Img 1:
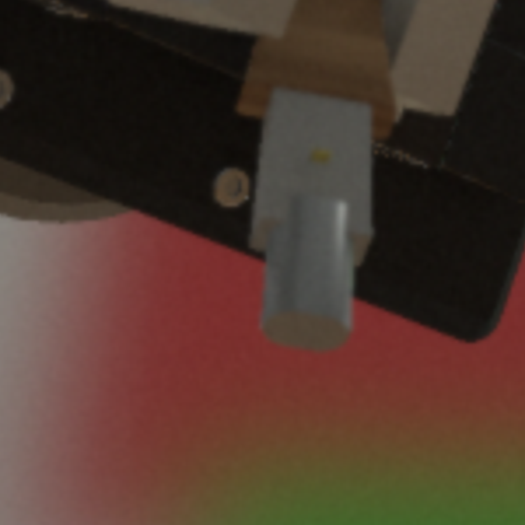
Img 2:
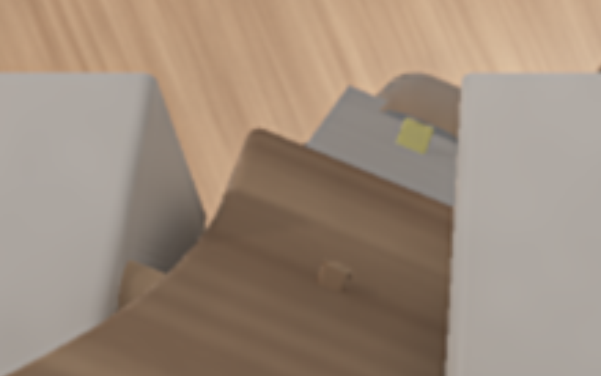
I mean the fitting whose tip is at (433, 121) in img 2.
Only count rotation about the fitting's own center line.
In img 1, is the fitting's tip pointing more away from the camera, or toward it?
toward
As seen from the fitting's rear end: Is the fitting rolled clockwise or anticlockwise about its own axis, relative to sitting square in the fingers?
clockwise
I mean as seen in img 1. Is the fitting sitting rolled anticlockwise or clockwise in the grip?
anticlockwise
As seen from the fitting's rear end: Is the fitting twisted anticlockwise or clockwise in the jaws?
clockwise
